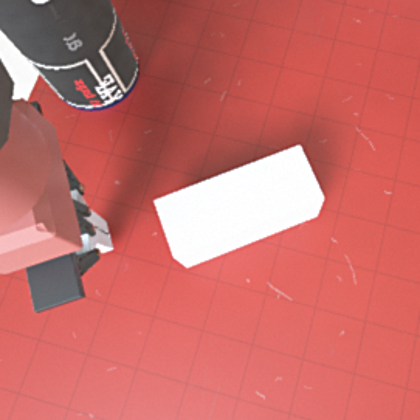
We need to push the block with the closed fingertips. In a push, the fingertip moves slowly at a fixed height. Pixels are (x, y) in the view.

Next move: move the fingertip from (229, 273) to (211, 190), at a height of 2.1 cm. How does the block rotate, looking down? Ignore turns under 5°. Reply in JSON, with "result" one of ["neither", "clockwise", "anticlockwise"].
{"result": "clockwise"}

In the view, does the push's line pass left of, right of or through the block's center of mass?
Left of it

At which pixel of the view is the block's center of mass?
(241, 208)

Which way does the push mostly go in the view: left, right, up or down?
up
